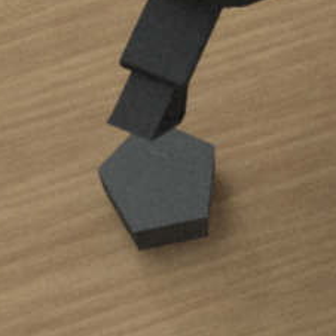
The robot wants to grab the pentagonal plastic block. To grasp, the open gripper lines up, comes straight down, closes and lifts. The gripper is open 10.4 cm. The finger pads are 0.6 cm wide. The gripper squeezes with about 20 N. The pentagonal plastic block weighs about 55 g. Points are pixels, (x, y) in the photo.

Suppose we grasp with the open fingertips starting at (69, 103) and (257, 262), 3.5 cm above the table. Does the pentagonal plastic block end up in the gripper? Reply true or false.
true
